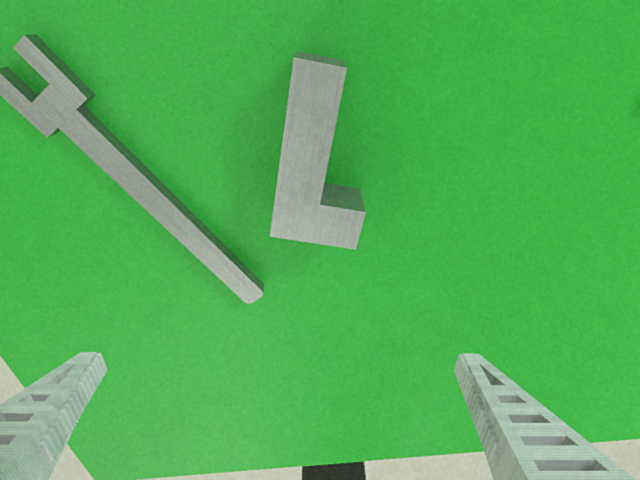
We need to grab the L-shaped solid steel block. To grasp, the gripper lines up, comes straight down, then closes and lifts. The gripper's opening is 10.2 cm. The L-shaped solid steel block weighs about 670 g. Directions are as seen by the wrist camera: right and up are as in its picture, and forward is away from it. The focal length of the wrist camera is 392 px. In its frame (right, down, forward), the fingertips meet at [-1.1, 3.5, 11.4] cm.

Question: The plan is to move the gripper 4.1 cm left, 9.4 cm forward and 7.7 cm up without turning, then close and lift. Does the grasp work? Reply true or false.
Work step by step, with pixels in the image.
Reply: Open fingertips: [124, 159] and [317, 161]
Their height above the table: 1.6 cm
Way in: a finger hits the L-shaped solid steel block at [319, 165].
Answer: false

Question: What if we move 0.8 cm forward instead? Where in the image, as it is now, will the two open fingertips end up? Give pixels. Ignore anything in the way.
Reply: [118, 353] and [447, 354]

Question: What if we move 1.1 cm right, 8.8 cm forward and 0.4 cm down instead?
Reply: [219, 315] and [417, 316]
